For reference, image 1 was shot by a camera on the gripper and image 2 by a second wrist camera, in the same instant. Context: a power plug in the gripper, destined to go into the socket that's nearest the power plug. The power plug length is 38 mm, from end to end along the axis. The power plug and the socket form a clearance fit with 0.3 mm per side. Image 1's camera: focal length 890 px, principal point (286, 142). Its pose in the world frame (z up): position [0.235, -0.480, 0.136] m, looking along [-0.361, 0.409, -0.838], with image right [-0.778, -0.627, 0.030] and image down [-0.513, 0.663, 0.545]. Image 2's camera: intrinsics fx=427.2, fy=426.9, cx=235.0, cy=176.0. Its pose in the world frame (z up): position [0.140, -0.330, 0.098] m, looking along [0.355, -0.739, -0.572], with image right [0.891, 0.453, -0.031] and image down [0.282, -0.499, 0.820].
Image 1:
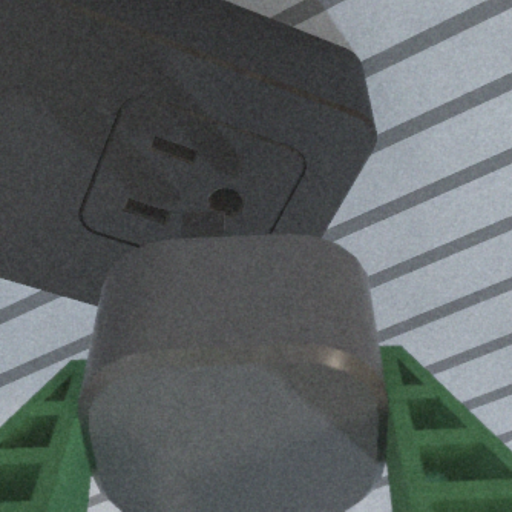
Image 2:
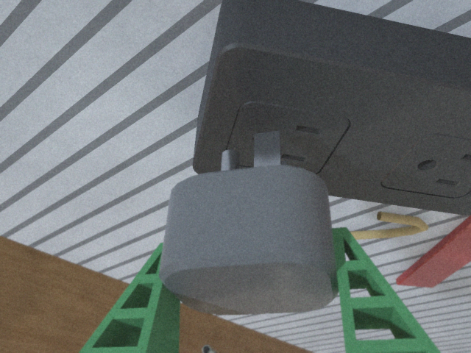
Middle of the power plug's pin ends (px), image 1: (240, 244)
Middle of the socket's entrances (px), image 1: (190, 191)
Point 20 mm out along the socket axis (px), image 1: (182, 276)
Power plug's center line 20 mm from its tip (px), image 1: (238, 338)
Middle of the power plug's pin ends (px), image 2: (252, 150)
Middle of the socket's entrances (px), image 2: (283, 142)
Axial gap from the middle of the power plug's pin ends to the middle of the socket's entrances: 6 mm
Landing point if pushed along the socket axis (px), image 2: (252, 132)
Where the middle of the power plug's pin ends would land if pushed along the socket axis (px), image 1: (241, 219)

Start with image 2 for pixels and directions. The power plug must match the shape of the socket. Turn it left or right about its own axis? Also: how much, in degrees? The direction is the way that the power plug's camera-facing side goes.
Right, 26 deg

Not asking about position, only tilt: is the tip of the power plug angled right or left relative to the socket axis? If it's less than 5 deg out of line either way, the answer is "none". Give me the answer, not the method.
none

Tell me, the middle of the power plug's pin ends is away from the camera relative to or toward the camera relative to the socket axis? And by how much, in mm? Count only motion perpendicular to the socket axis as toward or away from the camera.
Toward, 5 mm

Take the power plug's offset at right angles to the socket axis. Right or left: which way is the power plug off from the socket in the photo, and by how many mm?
Left, 9 mm

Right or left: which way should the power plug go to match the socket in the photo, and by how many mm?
Right, 9 mm
